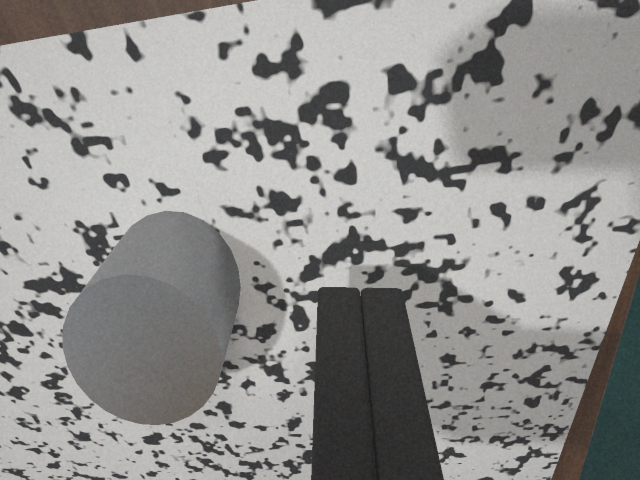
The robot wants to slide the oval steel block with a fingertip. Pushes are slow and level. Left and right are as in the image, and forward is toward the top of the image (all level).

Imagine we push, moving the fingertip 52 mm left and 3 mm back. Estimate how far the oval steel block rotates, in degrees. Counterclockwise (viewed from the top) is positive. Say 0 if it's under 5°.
11

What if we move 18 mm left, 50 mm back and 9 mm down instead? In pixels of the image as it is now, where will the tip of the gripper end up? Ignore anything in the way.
[301, 383]

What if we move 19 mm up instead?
[363, 357]
